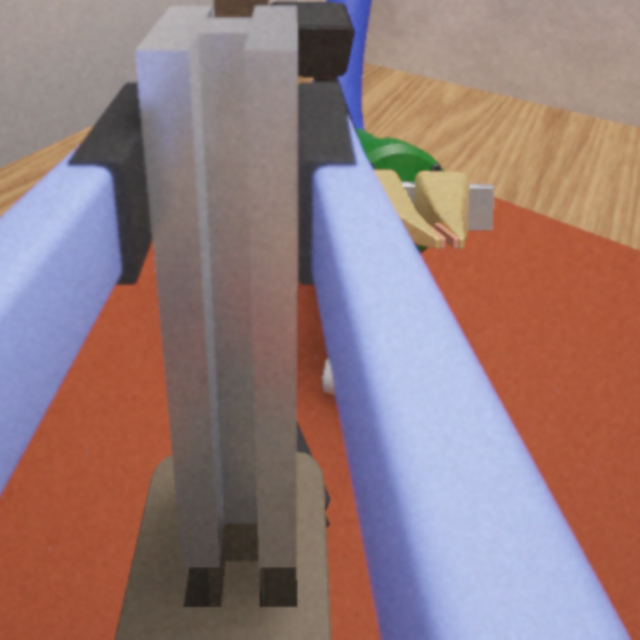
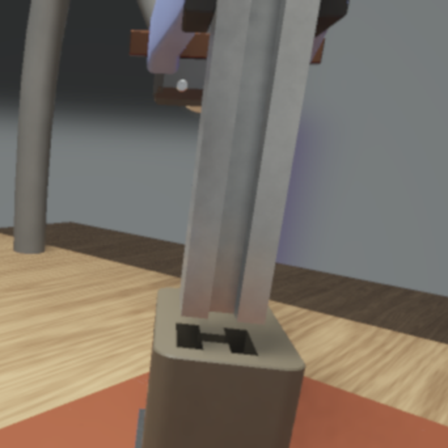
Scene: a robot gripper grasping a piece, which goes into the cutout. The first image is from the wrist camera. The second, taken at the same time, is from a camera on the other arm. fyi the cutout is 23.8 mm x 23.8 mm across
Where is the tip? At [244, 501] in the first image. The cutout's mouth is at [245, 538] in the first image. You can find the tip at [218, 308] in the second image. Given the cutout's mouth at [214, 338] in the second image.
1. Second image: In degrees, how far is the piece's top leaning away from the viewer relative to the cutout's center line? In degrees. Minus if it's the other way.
0

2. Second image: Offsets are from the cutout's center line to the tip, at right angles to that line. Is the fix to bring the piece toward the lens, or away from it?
Away from the lens, 1 mm.

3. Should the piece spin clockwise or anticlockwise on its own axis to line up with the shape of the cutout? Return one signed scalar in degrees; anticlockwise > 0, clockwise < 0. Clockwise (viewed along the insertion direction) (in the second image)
0
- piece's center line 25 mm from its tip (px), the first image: [241, 420]
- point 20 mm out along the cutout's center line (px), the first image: [242, 477]
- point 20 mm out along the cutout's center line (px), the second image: [222, 276]
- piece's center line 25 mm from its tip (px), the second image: [230, 227]
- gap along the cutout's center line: 10 mm
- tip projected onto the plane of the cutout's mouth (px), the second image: [214, 339]
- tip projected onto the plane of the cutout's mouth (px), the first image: [245, 532]
